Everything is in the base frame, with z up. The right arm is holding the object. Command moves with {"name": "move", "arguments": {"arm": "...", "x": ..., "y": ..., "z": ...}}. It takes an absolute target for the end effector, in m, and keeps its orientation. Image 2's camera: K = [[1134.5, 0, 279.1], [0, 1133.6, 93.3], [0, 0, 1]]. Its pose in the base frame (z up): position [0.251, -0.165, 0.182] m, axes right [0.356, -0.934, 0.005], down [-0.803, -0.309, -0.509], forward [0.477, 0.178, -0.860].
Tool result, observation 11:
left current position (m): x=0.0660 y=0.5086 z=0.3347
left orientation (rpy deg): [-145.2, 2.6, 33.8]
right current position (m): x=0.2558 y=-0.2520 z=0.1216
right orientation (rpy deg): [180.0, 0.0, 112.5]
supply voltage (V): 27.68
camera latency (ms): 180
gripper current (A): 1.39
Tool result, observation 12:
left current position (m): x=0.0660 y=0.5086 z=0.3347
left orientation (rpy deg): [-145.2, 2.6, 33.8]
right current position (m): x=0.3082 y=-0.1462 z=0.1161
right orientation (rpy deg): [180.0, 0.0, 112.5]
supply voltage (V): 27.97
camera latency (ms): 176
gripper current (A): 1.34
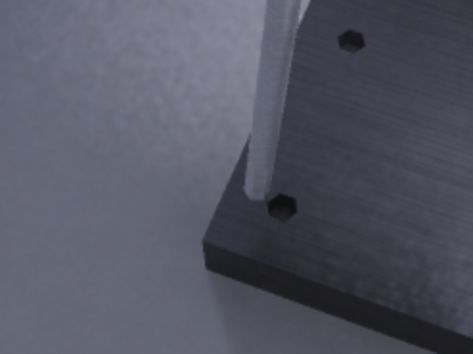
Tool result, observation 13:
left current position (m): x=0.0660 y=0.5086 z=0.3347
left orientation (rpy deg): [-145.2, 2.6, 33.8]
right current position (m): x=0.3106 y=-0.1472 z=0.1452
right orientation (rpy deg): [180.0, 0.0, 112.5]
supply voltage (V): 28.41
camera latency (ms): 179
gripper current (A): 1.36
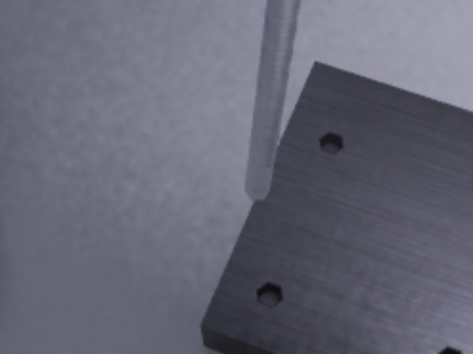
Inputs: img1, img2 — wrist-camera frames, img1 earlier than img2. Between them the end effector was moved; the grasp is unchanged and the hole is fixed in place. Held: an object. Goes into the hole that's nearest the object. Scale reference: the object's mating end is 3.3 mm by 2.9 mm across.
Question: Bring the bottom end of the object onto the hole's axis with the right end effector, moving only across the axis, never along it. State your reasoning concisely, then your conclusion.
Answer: Now at x=0.3106 y=-0.1472 z=0.1452
Move by x=0.0010 y=-0.0013 z=0.0000
x: 0.3106 + 0.0010 = 0.3116
y: -0.1472 - 0.0013 = -0.1485
z: 0.1452 + 0.0000 = 0.1452
Answer: {"name": "move", "arguments": {"arm": "right", "x": 0.3116, "y": -0.1485, "z": 0.1452}}
